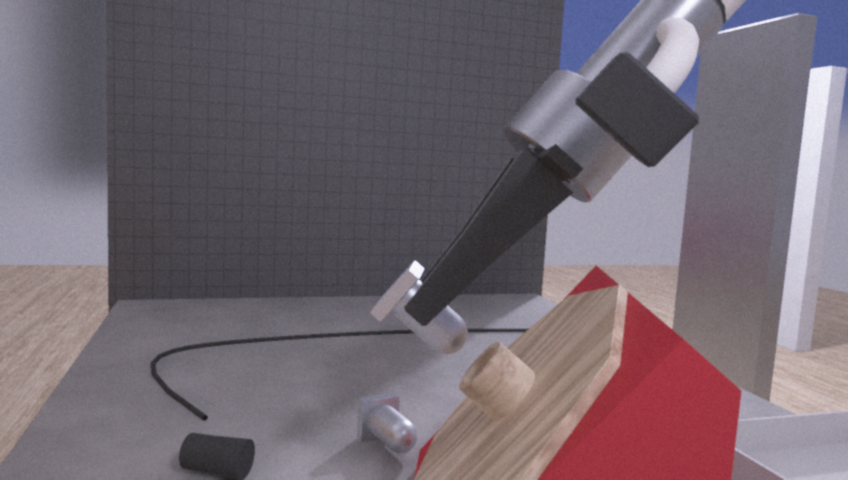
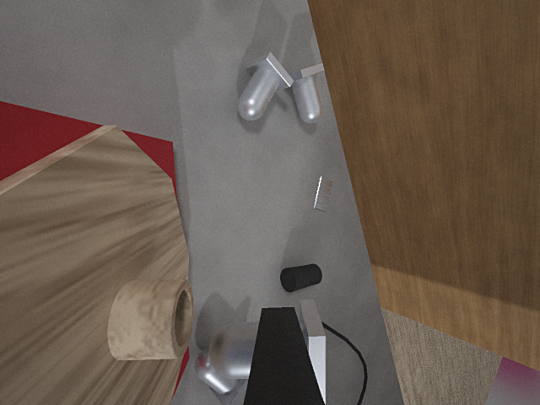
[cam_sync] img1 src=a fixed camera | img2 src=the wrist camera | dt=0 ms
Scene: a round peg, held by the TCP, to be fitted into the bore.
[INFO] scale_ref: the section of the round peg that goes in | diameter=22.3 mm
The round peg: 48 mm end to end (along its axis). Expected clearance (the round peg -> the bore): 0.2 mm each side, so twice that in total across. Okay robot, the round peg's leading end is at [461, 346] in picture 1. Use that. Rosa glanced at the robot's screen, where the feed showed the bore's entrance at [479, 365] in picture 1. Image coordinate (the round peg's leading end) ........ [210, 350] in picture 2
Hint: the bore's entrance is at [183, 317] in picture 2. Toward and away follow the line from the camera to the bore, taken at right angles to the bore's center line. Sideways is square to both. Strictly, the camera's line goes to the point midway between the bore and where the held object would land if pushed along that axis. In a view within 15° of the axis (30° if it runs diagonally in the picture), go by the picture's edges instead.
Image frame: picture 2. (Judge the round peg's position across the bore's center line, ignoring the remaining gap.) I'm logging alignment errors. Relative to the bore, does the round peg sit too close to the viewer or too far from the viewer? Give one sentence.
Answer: It sits too far from the viewer.
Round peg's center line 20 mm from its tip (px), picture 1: [433, 321]
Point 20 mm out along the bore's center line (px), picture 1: [449, 338]
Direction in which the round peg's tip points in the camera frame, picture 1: [0.75, 0.66, 0.01]
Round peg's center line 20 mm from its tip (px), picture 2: [255, 348]
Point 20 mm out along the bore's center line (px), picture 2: [231, 315]
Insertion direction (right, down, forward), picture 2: [-1.00, 0.03, -0.01]
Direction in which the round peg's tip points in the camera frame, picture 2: [-1.00, 0.03, -0.01]
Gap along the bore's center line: 9.3 mm
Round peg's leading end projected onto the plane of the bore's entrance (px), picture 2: [189, 350]
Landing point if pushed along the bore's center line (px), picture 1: [475, 358]
